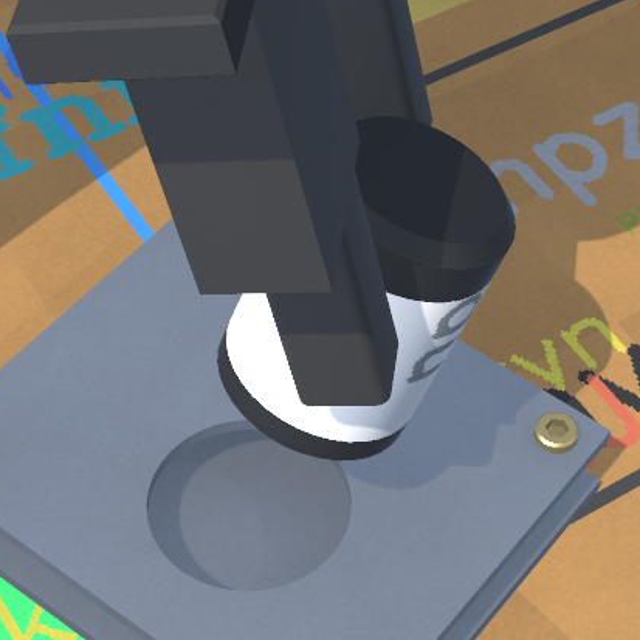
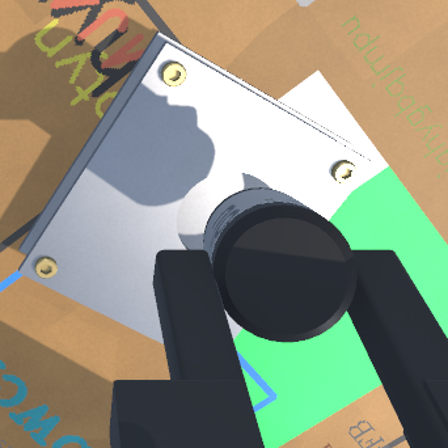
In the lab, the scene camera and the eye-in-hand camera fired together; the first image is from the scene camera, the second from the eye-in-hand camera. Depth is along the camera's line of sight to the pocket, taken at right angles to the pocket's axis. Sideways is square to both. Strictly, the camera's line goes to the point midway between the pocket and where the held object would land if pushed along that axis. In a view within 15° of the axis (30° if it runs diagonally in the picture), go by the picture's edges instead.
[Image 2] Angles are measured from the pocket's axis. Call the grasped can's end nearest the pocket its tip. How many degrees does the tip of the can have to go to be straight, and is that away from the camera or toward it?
21.3°, toward the camera
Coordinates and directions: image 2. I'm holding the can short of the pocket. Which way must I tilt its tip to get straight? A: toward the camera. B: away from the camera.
A
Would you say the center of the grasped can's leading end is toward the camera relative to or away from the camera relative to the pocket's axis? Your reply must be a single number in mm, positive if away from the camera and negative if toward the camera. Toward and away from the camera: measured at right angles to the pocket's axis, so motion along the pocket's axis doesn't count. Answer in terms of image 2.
-6.3
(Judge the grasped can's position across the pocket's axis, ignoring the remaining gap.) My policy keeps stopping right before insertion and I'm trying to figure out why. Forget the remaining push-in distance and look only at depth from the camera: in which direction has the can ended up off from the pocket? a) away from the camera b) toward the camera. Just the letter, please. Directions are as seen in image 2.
b
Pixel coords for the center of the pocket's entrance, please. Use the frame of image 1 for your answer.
(249, 502)
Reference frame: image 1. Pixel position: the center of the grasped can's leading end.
(307, 392)
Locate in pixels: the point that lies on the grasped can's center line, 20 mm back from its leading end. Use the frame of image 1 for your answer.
(368, 279)
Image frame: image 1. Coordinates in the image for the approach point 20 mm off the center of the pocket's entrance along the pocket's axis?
(248, 411)
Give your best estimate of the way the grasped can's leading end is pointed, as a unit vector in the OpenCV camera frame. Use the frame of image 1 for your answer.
[-0.38, 0.72, 0.58]
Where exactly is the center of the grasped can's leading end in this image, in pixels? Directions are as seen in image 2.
(258, 241)
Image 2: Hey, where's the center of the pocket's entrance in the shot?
(228, 219)
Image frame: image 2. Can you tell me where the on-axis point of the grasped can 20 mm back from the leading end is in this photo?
(272, 258)
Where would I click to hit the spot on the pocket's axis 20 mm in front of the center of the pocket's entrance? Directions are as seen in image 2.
(249, 258)
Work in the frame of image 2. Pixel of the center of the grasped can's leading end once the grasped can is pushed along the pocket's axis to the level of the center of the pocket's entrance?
(230, 193)
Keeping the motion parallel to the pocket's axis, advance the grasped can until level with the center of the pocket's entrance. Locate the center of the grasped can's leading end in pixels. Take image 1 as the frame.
(304, 509)
